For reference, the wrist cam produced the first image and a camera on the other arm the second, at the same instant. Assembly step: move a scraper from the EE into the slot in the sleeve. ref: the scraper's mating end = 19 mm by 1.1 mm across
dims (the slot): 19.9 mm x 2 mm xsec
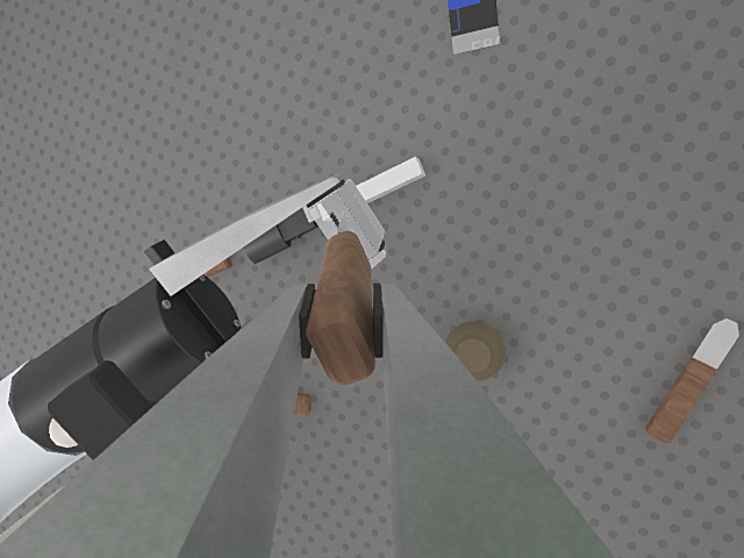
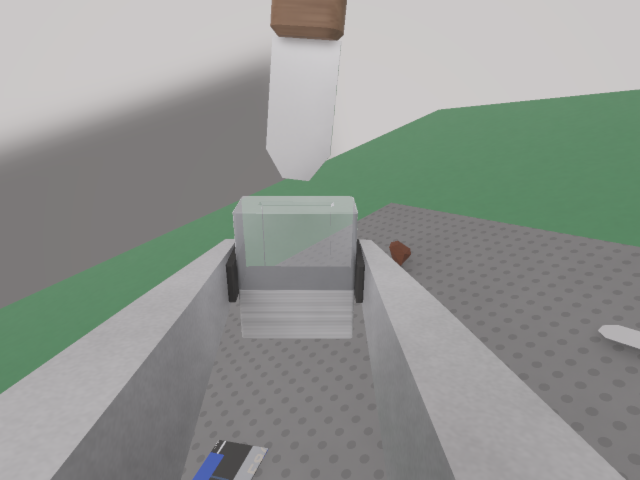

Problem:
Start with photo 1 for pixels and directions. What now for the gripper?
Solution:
Swing the scraper's rear end 7 deg to the left, pivoting on its tip. Twist it 11 deg anticlockwise, as seen from its rear end. Move the scraper 4.8 mm to the left and 3.7 mm toward the bottom of the picture. Then guide it straight in.

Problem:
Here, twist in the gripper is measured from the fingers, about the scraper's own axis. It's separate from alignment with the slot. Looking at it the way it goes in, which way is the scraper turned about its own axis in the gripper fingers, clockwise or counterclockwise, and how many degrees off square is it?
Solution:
22° counterclockwise

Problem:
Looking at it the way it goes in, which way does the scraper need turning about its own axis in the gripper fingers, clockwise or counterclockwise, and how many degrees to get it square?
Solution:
22° clockwise
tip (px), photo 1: [351, 227]
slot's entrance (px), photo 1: [343, 232]
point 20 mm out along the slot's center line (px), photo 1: [335, 244]
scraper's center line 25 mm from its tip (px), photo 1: [350, 244]
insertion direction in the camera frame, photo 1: [0.12, -0.34, 0.93]
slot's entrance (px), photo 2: [296, 203]
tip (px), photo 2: [295, 179]
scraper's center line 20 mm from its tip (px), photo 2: [301, 108]
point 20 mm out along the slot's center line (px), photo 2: [295, 132]
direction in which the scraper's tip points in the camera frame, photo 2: [-0.09, 0.95, 0.29]
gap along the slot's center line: 5.6 mm
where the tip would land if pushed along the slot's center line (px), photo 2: [296, 197]
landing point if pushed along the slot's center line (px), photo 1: [353, 224]

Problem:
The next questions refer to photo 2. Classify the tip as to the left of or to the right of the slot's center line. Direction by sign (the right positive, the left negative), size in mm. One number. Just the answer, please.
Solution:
-0.1
